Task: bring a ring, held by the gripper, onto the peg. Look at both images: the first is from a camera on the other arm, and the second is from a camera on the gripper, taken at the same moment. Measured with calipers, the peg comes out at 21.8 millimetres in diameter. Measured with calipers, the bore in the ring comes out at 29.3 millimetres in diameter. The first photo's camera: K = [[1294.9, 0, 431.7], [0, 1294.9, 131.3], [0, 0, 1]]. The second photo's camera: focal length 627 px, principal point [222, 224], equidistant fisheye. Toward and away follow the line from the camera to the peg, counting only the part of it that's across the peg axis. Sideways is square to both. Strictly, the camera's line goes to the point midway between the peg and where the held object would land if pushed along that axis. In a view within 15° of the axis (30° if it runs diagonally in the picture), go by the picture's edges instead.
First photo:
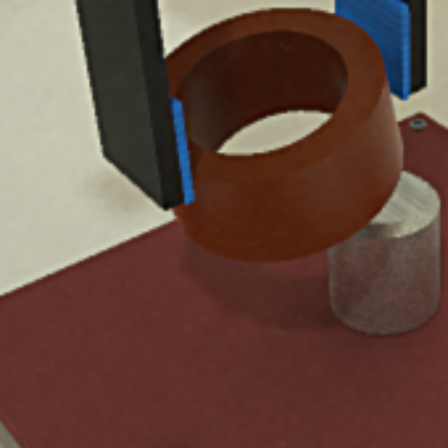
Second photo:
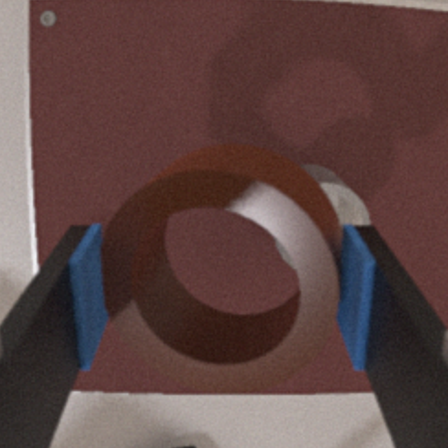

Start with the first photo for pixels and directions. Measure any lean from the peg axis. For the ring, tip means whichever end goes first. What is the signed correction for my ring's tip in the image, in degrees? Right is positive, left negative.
-9°
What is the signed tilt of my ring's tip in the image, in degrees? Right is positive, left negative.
9°
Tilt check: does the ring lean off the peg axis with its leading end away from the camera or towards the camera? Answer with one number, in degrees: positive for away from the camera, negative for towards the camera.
12
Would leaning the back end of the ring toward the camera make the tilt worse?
Yes
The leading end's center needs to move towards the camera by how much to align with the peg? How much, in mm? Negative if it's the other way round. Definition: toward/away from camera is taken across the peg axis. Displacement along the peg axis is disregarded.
-10.6
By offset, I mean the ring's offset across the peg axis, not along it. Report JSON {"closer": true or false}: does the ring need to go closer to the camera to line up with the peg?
{"closer": false}
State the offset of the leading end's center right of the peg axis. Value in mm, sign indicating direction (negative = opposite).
-17.0
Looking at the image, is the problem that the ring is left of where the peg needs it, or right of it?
It's left of it.
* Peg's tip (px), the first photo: [382, 195]
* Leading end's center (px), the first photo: [286, 170]
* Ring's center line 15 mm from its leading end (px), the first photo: [267, 109]
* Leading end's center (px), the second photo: [237, 247]
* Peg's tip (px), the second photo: [324, 233]
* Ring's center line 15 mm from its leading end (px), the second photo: [219, 279]
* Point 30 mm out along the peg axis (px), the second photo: [355, 282]
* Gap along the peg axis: 14.0 mm
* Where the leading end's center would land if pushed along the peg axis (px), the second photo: [233, 227]
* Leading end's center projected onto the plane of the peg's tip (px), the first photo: [291, 233]
